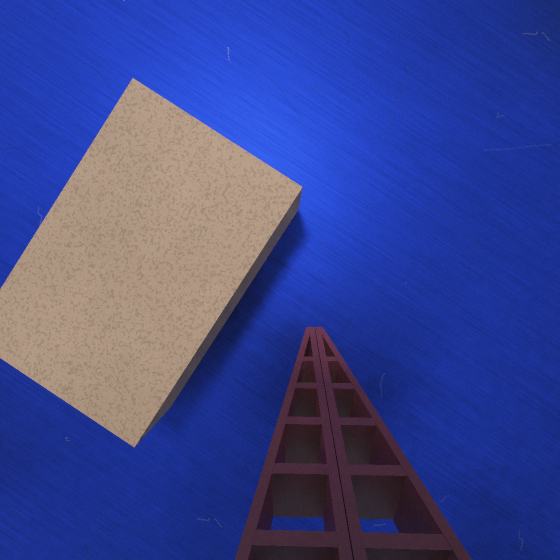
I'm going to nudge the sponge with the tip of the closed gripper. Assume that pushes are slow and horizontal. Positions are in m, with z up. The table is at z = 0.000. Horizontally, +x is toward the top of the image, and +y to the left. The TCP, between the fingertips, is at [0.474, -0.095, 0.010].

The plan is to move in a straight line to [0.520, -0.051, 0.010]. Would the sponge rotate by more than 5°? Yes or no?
Yes
